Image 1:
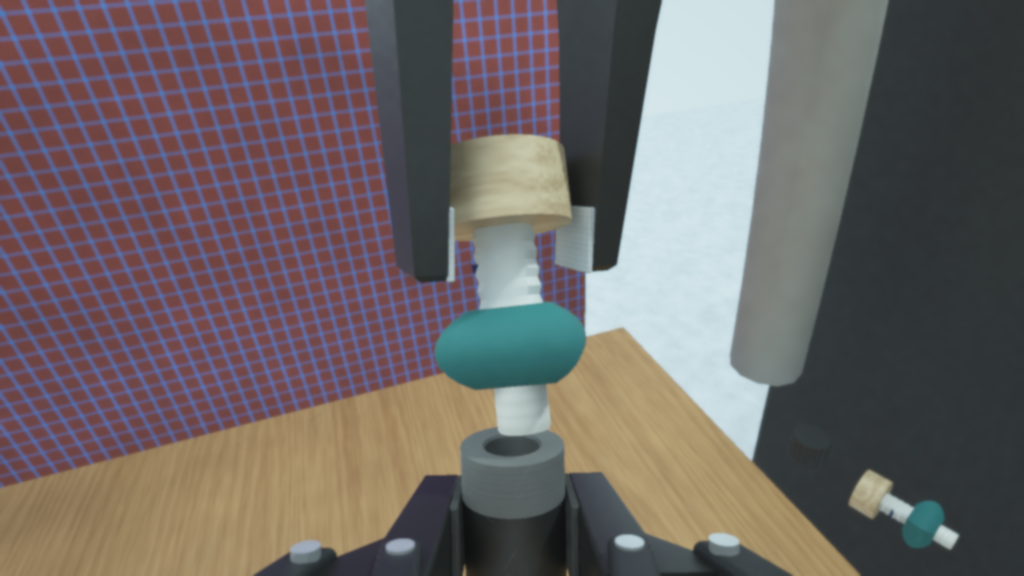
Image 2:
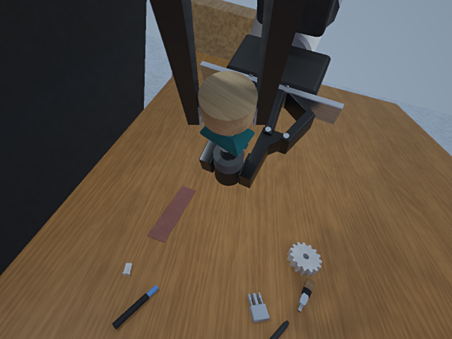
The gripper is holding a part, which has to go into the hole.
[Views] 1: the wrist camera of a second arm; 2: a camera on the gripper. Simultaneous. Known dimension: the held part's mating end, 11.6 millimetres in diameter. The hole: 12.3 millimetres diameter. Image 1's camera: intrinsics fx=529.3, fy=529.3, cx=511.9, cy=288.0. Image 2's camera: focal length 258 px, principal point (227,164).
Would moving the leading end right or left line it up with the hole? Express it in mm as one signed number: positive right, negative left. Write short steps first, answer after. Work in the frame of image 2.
Leading end at (227,145), hole at (228,153)
Gap along the axis ≈ 4.4 mm
Pushed straight in, it lands at (227,148)
Its miss has a component of 1.8 px left
Scale that way ≈ 1.34 px/mm
Offset = 1.8 / 1.34 = 1.3 mm
Final answer: 1.3
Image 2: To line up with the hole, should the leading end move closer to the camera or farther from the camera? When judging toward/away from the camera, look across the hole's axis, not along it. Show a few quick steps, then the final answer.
Image 2: leading end at (227,145), hole at (228,153)
Image 1: leading end at (524,429), hole at (512,444)
Let g be the gap along the axis, d the offset away from image 2's camera, and s the offset to the right in image 2
s ≈ -1.4 mm
In image 2 it looks 5.7 mm out along the axis: 0.55 g + 0.83 d + 0.01 s = 5.7
In image 1 it looks 3.0 mm out along the axis: 0.93 g - 0.34 d - 0.16 s = 3.0
Solving: g = 4.4 mm, d = 3.9 mm
Final answer: Closer
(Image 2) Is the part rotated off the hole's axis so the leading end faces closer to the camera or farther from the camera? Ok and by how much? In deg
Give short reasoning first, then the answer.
If it were straight, the part would be seen about 35° from end-on
It's seen about 26° from end-on
Its tail end leans 35 - 26 = 9° closer to the camera, so its leading end points farther from the camera
Final answer: 9° farther
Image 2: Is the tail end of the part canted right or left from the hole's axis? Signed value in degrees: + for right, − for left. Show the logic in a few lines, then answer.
Leading end at (227,145)
50 mm back along its center line: (227,106)
If it were straight, that would be at (227,94)
The difference has a component of 0.7 px right
At about 1.79 px/mm, that's 0.7 / 1.79 = 0.4 mm
Its tail end leans asin(0.4 / 50) = 0° that way
Final answer: 0
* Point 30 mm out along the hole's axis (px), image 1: (507,311)
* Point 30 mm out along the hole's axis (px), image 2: (229,127)
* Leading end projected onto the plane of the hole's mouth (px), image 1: (525,448)
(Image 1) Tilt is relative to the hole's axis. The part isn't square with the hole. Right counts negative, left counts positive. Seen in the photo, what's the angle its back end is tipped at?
4°
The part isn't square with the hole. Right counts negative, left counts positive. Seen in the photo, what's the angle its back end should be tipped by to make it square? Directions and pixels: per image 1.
-4°
